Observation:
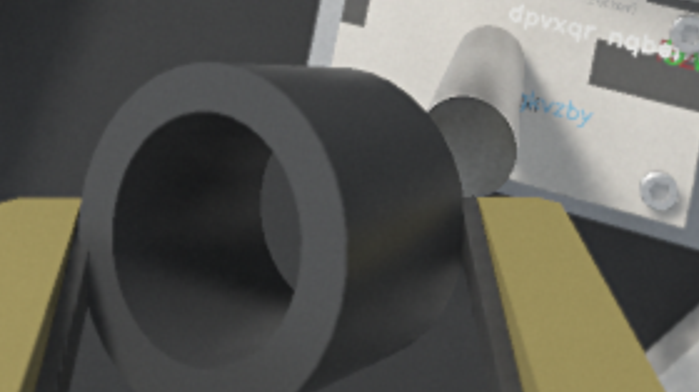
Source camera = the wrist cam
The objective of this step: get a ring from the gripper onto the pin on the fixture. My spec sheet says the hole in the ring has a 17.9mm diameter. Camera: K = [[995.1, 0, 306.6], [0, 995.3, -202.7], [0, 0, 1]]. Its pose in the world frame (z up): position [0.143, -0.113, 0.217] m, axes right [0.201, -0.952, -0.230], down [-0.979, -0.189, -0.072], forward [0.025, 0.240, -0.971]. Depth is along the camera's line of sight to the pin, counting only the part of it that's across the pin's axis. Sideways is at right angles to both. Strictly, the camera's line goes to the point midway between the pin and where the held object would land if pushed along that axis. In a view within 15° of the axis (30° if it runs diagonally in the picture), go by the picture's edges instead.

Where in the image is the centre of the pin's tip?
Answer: (465,147)
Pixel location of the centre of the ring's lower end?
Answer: (340,208)
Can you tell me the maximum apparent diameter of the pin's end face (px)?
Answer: 105 px
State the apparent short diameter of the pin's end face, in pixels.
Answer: 97 px
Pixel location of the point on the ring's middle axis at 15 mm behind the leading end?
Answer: (247,226)
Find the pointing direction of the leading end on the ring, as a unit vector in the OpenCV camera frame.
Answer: [0.53, 0.24, 0.82]
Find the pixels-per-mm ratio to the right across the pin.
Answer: 8.4
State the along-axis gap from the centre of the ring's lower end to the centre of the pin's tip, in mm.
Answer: 34 mm
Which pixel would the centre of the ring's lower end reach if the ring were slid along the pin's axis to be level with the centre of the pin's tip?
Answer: (394,118)
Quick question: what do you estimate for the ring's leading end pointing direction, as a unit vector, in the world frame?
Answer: [-0.11, -0.35, -0.93]
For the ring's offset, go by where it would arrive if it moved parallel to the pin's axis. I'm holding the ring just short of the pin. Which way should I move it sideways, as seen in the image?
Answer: Right.
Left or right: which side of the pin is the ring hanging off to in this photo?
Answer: left
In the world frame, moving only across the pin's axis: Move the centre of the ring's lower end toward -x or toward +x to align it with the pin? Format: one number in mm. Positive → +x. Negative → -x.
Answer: -1
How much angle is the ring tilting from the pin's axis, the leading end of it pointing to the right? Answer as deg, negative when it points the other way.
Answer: 21.5
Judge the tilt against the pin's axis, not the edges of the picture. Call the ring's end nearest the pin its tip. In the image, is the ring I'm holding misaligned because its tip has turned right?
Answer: Yes
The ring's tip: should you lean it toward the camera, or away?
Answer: toward
